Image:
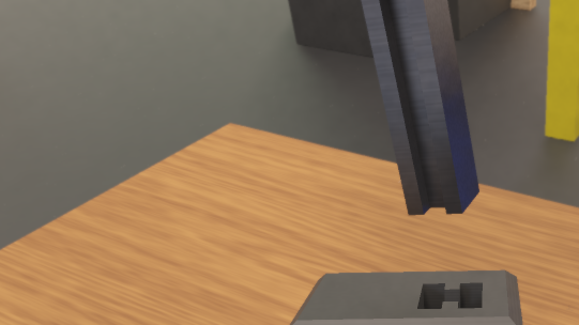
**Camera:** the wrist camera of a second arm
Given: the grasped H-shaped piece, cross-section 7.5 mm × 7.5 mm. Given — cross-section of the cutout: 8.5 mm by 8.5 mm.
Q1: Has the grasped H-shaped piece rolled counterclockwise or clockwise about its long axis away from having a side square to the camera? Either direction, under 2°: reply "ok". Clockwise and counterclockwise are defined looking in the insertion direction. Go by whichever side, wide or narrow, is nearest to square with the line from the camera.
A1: clockwise
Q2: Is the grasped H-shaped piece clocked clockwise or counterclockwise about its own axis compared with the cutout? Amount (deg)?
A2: clockwise, 17°
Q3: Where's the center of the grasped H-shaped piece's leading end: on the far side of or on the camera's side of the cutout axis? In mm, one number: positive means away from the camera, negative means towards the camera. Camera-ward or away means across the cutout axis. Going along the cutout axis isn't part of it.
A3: 1.7
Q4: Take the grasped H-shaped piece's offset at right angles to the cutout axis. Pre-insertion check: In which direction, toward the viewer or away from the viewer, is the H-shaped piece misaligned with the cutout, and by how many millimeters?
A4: Away from the viewer, 1.7 mm
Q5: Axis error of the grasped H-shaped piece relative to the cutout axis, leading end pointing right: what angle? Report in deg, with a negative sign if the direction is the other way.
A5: 8
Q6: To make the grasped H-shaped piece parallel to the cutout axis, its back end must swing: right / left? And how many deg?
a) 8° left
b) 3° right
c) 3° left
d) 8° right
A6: d
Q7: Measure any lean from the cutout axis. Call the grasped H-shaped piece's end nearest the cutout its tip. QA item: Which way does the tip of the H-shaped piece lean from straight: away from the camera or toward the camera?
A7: The tip leans 5° away from the camera.
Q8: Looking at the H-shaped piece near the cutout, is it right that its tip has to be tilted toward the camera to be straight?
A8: Yes
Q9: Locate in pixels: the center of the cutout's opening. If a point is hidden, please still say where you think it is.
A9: (451, 295)
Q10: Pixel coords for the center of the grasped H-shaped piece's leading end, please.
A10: (444, 203)
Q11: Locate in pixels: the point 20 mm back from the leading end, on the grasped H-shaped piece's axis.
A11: (415, 50)
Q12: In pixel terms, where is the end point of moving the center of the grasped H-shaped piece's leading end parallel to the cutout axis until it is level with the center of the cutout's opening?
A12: (448, 290)
